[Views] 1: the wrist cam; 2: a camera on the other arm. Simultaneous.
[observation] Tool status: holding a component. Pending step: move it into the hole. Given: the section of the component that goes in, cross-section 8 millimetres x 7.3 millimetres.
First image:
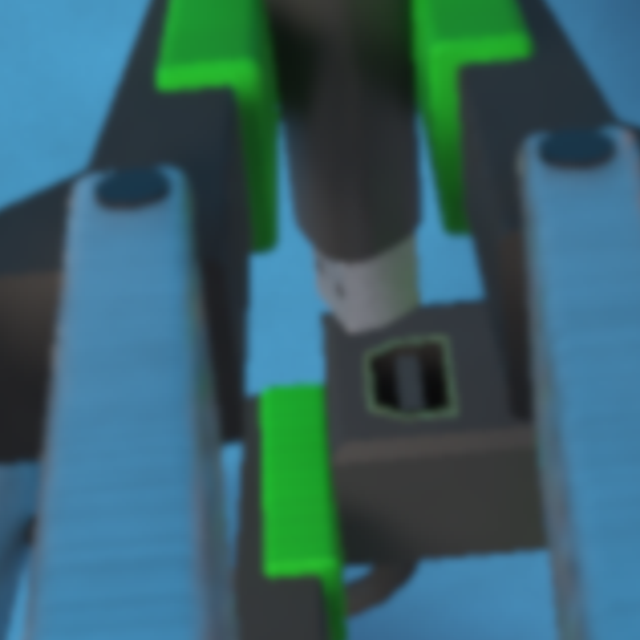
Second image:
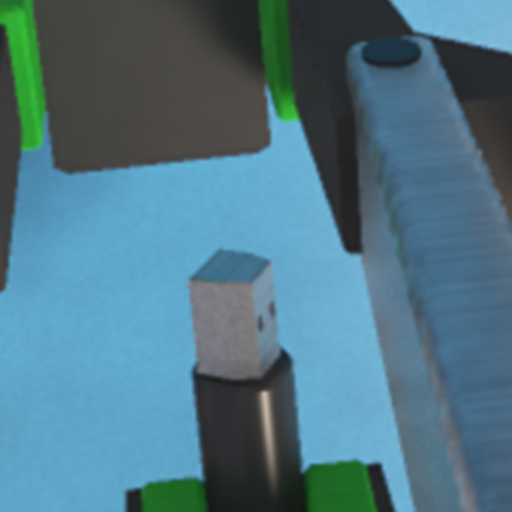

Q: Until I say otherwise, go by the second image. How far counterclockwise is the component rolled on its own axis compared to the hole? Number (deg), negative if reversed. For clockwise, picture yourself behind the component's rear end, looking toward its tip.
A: 29.6
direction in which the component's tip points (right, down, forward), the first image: [0.08, 0.72, 0.69]
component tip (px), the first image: (365, 295)
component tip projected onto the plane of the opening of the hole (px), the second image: (219, 137)
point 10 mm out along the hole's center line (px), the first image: (405, 320)
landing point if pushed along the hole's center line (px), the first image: (373, 387)
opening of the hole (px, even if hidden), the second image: (185, 138)
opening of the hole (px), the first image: (409, 378)
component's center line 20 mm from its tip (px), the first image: (353, 158)
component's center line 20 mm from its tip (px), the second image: (247, 424)
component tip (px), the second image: (232, 266)

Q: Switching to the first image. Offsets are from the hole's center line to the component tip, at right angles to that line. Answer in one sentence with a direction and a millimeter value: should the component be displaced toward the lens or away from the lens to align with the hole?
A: It should be displaced 1 mm away from the lens.

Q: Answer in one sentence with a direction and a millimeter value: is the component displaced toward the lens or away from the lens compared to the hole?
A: It is displaced 1 mm toward the lens.
